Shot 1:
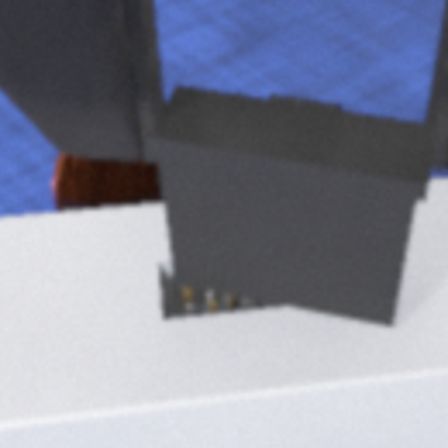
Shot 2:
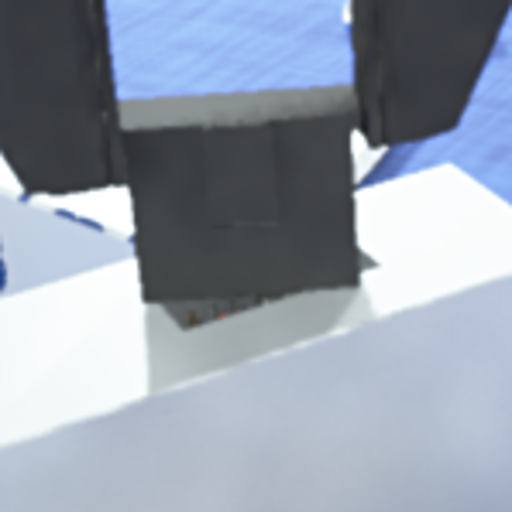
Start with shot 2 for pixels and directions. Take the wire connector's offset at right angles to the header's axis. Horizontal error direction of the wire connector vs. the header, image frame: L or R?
L

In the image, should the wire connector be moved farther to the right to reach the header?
Yes

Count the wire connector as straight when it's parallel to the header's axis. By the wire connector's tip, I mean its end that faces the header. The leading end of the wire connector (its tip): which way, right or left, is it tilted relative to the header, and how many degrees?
Left, 2°

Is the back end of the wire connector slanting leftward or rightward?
It slants rightward.

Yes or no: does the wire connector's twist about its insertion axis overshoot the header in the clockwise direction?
Yes

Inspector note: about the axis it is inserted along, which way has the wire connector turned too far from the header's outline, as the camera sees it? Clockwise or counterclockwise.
clockwise

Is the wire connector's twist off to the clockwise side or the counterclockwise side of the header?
clockwise

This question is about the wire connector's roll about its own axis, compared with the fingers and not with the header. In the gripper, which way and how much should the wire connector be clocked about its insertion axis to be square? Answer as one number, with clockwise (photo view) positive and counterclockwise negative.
-11°
